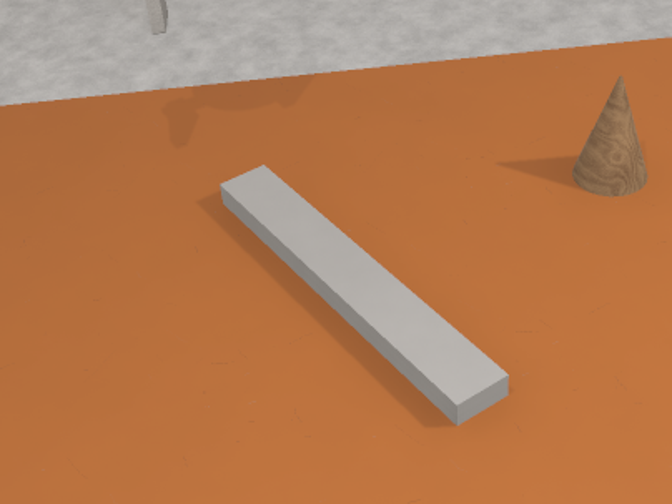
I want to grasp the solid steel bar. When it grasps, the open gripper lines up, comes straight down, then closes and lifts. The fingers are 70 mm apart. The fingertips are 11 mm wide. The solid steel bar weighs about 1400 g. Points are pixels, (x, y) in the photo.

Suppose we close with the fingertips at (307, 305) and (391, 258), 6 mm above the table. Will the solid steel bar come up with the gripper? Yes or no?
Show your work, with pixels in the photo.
Way in: clear.
The fingers overlap it by 12 mm from their tips.
Width at the pads: 38 mm
Once gripped, the pads press on it head-on.
Weight: about 1400 g
Center of mass: (347, 278), 1 mm horizontally from the middle of where it's gripped
The pads can hold that.
Answer: Yes
